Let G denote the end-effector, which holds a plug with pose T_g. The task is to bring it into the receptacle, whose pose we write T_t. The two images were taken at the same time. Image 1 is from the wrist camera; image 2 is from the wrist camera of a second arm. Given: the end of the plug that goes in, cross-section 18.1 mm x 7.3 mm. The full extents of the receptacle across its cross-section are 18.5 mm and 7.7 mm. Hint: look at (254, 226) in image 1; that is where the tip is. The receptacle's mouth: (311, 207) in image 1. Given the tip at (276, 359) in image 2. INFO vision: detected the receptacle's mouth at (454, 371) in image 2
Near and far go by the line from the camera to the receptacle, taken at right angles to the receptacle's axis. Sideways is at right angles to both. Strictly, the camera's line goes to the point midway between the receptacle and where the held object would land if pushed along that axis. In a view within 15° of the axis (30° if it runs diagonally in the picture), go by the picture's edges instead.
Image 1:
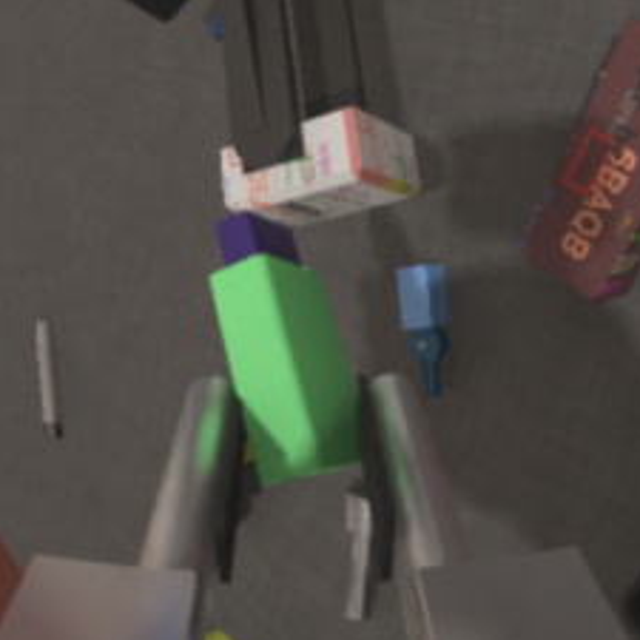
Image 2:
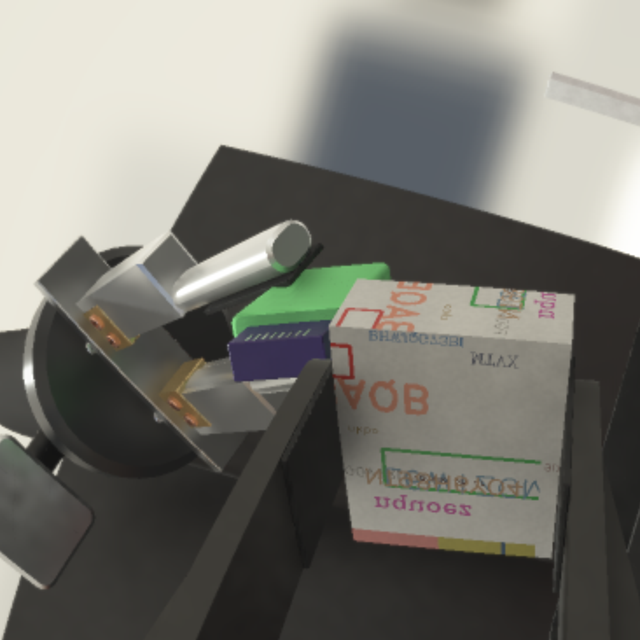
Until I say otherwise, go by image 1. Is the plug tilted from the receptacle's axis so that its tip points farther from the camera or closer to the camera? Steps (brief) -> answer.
If it were straight, the plug would be seen about 78° from end-on
It's seen about 68° from end-on
Its tail end leans 78 - 68 = 10° closer to the camera, so its tip points farther from the camera
=> farther
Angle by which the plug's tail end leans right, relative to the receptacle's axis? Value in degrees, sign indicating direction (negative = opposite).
9
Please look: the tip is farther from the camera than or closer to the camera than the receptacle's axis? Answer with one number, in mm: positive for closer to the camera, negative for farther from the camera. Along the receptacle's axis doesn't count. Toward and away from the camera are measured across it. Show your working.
Image 1: tip at (254, 226), receptacle at (311, 207)
Image 2: tip at (276, 359), receptacle at (454, 371)
Let g be the gap along the axis, d the offset away from image 1's camera, and s the offset to the right in image 1
s ≈ -12.6 mm
In image 1 it looks 2.4 mm out along the axis: 0.97 g + 0.23 d + 0.01 s = 2.4
In image 2 it looks -30.8 mm across the axis (right is positive): 0.69 d + 0.73 s = -30.8
Solving: g = 10.0 mm, d = -31.3 mm
=> 31.3
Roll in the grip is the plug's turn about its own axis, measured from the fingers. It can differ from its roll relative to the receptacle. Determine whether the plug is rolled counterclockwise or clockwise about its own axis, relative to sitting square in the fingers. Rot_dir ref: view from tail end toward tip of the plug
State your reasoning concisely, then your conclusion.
Across its tip, its midline runs from (239, 232) to (270, 218)
Square in the fingers, that would run from (236, 230) to (272, 221)
So it's rolled about 29° counterclockwise
=> counterclockwise
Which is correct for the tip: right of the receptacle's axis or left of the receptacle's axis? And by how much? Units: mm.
12.6 mm left
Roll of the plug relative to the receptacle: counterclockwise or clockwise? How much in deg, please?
7° clockwise
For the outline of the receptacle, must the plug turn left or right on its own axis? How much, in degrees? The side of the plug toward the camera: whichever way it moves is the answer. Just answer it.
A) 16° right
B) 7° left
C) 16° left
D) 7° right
B
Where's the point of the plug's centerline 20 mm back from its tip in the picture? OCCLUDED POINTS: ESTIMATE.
(279, 321)
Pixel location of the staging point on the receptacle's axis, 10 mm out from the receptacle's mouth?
(315, 247)
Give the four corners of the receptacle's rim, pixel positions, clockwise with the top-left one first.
(276, 205), (303, 198), (343, 208), (318, 215)
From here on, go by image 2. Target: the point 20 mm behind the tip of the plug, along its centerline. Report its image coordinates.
(307, 326)
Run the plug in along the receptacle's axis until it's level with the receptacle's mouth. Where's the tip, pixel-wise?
(256, 391)
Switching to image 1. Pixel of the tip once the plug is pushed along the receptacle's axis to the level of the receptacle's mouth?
(250, 177)
